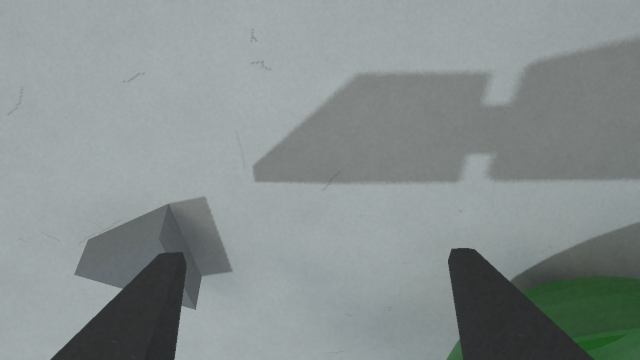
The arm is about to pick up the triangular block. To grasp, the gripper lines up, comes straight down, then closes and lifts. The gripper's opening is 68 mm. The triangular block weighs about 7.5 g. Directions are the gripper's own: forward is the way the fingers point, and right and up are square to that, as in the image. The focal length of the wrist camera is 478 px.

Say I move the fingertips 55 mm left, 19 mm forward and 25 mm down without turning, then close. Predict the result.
It's held firmly, and lifts cleanly.

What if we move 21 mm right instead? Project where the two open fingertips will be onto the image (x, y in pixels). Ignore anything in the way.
(267, 256) and (531, 252)

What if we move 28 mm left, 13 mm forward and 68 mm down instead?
(153, 335) and (334, 332)
